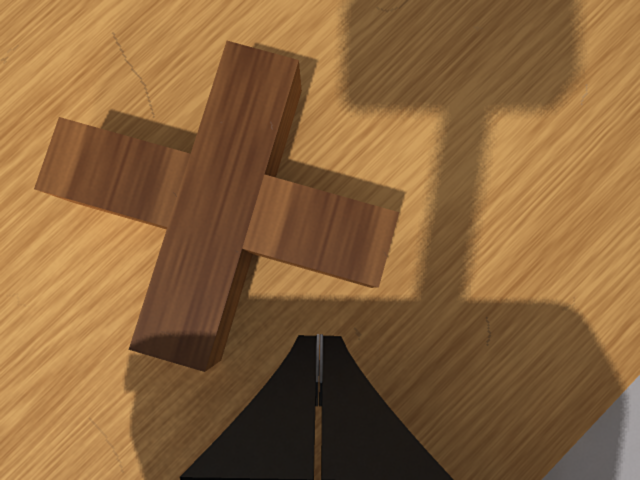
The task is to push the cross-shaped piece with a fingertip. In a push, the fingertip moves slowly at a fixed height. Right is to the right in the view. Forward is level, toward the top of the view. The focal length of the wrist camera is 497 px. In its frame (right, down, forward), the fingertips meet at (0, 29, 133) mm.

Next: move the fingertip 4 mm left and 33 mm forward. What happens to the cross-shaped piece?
It slides, and turns counterclockwise by about 15° (seen from above).

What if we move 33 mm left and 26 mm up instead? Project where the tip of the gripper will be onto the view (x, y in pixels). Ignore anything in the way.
(168, 360)

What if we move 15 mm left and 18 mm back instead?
(261, 416)

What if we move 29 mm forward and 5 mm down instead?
(319, 239)

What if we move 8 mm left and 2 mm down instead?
(291, 346)
